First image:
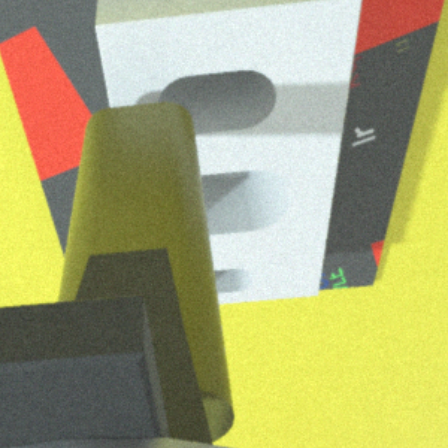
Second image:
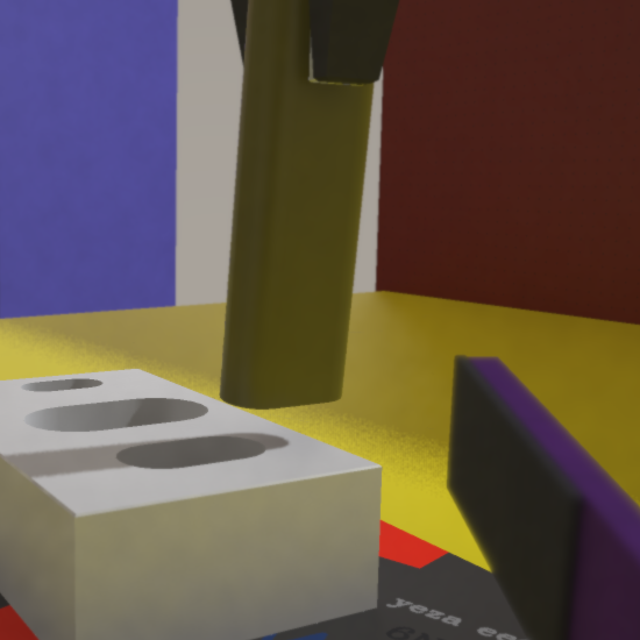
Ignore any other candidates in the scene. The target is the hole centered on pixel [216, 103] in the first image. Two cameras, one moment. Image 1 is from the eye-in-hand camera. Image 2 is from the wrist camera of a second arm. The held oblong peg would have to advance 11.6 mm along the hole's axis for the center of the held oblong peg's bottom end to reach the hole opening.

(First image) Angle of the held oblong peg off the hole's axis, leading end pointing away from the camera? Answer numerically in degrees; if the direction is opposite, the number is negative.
6
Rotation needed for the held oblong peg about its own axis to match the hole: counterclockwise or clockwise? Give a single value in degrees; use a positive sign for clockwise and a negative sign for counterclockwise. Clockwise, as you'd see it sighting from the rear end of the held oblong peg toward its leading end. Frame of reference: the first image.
0
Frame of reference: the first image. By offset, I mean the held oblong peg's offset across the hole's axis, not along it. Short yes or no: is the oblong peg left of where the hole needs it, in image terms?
Yes
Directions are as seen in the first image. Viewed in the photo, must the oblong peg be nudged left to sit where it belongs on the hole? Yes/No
No
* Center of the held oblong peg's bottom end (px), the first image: [139, 130]
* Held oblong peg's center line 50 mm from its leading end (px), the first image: [138, 231]
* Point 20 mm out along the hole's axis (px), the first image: [223, 141]
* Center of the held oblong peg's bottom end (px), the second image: [281, 395]
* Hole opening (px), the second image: [192, 451]
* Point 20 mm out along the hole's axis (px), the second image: [193, 369]
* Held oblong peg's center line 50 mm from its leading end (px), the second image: [299, 194]
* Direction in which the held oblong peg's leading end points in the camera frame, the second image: [-0.07, 0.97, 0.23]
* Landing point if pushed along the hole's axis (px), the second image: [280, 440]
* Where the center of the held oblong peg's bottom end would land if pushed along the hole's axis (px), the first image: [139, 109]
